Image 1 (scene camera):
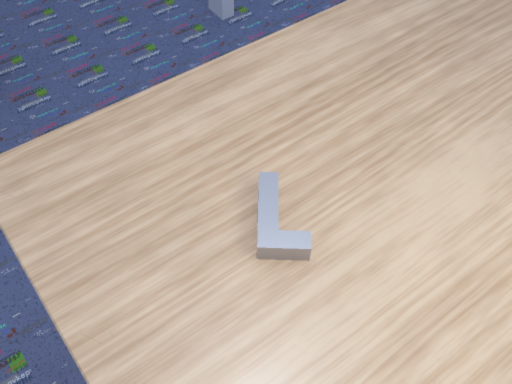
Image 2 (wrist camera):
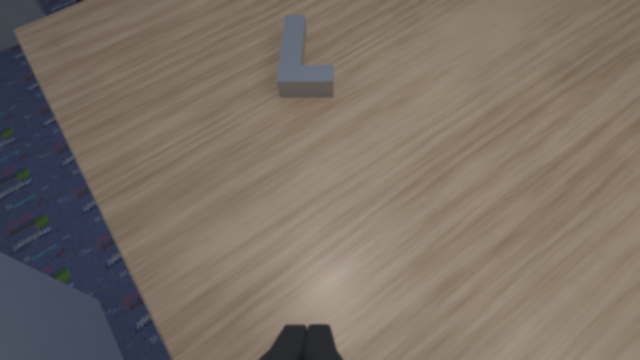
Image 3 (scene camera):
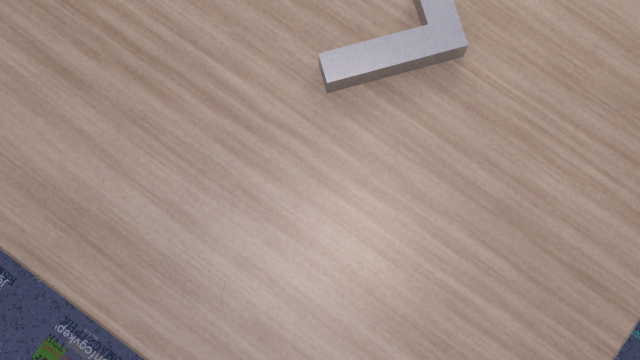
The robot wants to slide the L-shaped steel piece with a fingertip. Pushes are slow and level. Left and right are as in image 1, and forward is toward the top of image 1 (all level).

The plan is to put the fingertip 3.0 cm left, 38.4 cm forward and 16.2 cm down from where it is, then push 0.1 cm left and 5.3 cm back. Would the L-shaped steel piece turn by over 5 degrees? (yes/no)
no
